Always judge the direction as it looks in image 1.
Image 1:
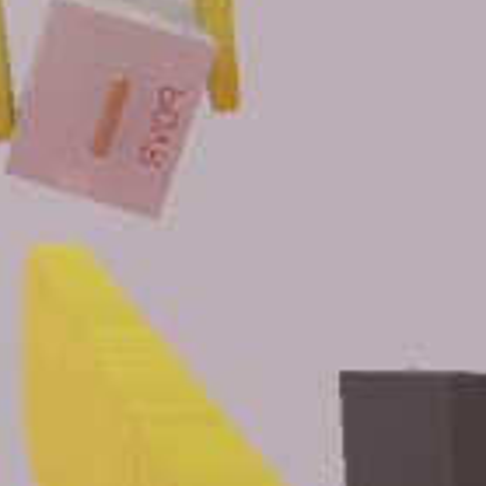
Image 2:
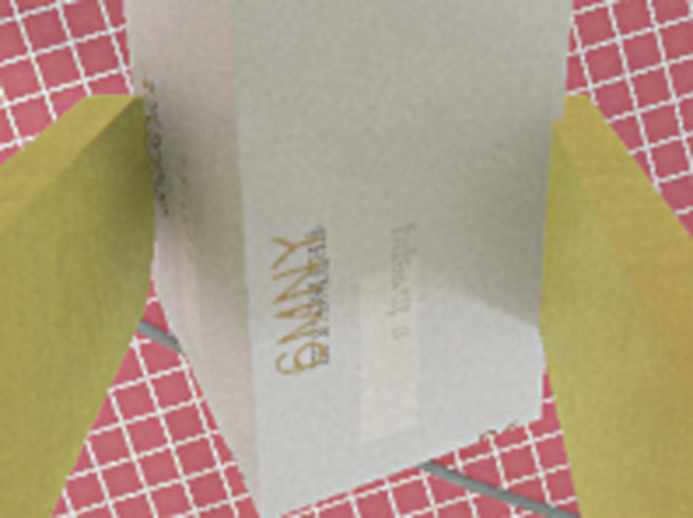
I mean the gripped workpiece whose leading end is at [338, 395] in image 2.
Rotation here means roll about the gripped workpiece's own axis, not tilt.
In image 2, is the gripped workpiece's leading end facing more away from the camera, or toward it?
away

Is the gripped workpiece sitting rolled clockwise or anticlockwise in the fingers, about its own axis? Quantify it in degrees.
clockwise, 25°
